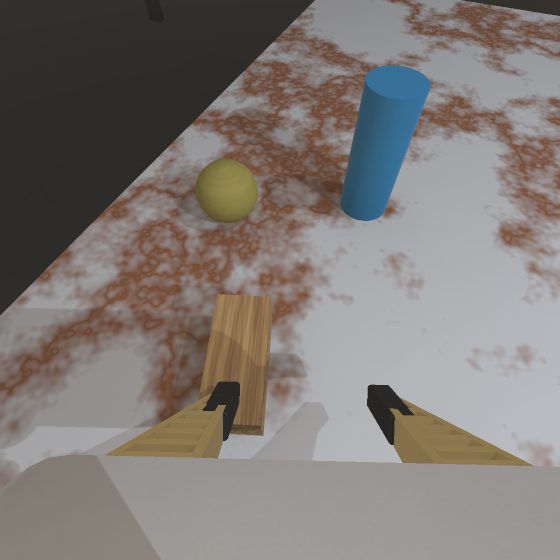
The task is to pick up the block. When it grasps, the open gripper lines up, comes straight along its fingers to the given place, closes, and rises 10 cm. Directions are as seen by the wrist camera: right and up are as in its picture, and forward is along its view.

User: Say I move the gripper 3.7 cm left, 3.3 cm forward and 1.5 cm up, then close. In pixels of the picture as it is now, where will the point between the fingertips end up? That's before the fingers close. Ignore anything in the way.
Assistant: (234, 348)

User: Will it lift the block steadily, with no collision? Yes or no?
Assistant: Yes

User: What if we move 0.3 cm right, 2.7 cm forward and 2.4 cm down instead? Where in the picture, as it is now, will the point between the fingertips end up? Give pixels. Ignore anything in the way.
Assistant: (305, 422)

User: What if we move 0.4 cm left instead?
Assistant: (294, 394)
